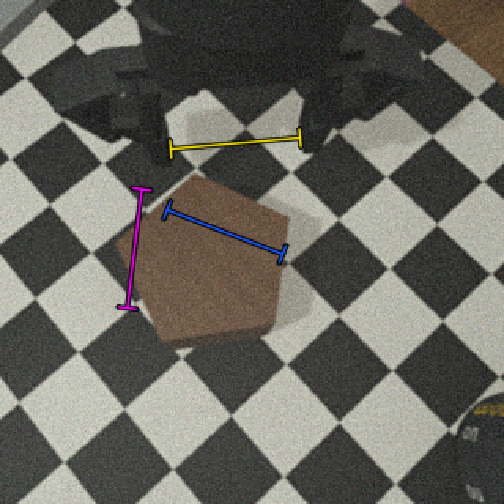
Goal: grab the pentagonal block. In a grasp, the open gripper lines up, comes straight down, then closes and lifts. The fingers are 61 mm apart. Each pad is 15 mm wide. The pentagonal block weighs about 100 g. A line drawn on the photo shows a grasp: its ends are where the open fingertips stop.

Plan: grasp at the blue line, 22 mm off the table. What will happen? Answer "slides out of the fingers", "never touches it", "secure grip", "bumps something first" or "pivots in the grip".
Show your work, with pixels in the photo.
Open fingertips: (167, 210) and (282, 254)
Way in: a finger hits the pentagonal block at (153, 209).
Answer: bumps something first
